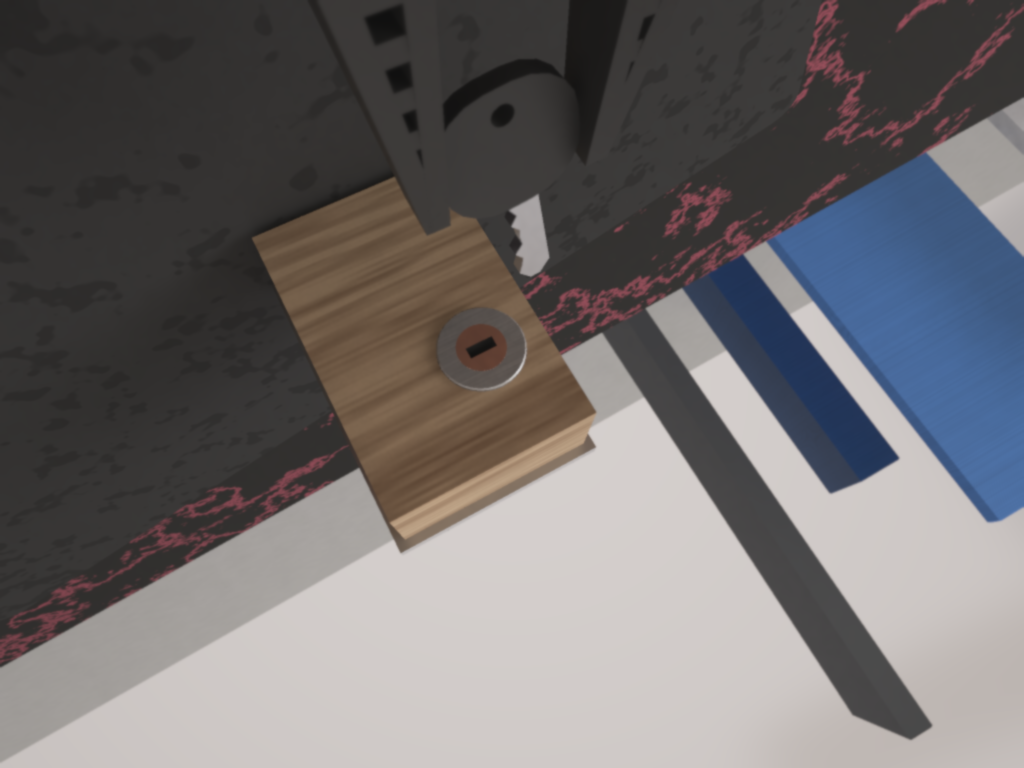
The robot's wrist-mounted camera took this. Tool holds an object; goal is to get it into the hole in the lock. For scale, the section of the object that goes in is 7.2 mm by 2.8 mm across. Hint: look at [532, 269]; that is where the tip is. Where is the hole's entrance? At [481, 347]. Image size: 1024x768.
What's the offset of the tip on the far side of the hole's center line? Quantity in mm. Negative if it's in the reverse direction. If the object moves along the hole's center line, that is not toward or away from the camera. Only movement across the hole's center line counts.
1.4
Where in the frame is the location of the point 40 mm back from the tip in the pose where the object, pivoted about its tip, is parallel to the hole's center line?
[544, 134]
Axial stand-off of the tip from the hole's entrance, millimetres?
37.1 mm
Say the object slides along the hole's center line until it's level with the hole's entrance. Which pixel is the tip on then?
[525, 343]
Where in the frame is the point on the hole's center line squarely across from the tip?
[477, 274]
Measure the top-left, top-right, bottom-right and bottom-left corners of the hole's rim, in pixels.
[465, 348], [491, 335], [497, 345], [471, 358]
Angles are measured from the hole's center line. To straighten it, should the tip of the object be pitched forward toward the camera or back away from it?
The tip should be pitched back away from the camera.
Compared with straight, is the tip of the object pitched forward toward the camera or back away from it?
The tip is pitched forward toward the camera.
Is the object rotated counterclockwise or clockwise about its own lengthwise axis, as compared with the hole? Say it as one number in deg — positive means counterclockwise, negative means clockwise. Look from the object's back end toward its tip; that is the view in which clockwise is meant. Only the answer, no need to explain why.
-1
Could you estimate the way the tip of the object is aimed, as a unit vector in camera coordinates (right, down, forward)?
[0.15, 0.41, 0.90]
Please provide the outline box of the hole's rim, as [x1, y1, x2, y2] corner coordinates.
[465, 335, 497, 358]
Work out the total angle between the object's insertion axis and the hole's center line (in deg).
10°
